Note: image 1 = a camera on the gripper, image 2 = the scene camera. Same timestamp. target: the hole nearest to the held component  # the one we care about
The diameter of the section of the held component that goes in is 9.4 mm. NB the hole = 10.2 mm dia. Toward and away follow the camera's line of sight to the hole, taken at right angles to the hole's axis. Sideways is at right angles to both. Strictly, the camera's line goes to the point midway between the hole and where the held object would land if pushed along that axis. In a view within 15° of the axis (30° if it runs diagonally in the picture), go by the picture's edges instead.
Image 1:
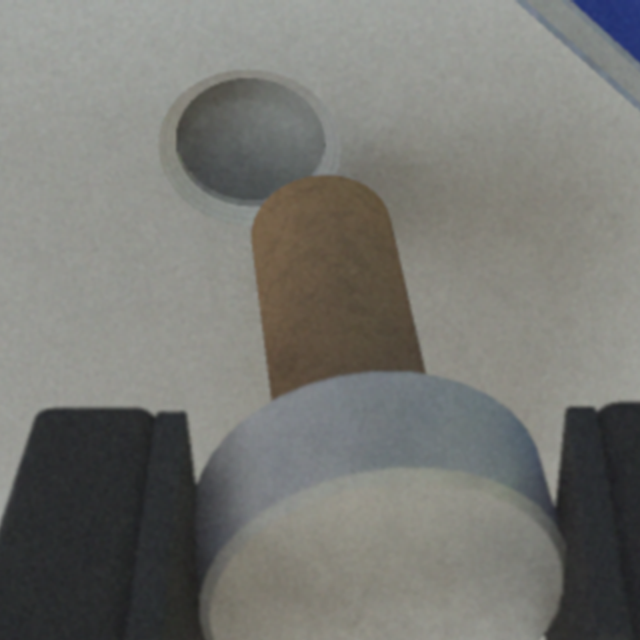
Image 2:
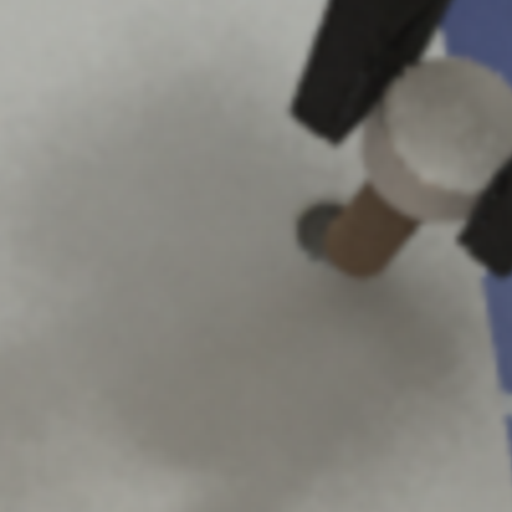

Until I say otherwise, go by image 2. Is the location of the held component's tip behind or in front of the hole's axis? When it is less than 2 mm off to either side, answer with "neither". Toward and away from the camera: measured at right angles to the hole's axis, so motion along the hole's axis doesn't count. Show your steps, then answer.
Image 2: leading end at (358, 246), hole at (334, 231)
Image 1: leading end at (321, 234), hole at (250, 150)
Let g be the gap along the axis, d the offset away from image 2's camera, and s the offset to the right in image 2
s ≈ 3.8 mm
In image 2 it looks -0.3 mm out along the axis: 0.59 g + 0.8 d = -0.3
In image 1 it looks 5.2 mm out along the axis: 0.55 g - 0.79 d - 0.27 s = 5.2
Solving: g = 5.2 mm, d = -4.2 mm
Answer: in front

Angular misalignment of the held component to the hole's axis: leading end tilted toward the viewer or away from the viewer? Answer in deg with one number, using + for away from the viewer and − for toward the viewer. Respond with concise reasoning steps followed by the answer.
Leading end at (358, 246)
30 mm back along its center line: (449, 134)
If it were straight, that would be at (434, 118)
The difference has a component of 6.3 px toward the viewer
At about 6.64 px/mm, that's 6.3 / 6.64 = 0.9 mm
Its rear end leans asin(0.9 / 30) = 2° that way, so its leading end points away from the viewer
Answer: 2

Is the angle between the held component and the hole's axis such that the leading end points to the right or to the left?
left

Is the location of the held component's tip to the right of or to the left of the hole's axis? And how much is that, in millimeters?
right, 3.8 mm
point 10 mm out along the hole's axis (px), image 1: (247, 239)
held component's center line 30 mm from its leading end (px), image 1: (381, 572)
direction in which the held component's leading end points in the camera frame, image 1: [-0.13, -0.71, 0.69]
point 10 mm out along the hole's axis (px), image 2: (358, 190)
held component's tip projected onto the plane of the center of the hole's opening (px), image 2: (345, 267)
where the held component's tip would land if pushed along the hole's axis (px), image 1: (320, 189)

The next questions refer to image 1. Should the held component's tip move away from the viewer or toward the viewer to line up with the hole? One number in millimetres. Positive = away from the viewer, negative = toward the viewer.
-3.0

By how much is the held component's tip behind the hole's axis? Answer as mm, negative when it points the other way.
3.0
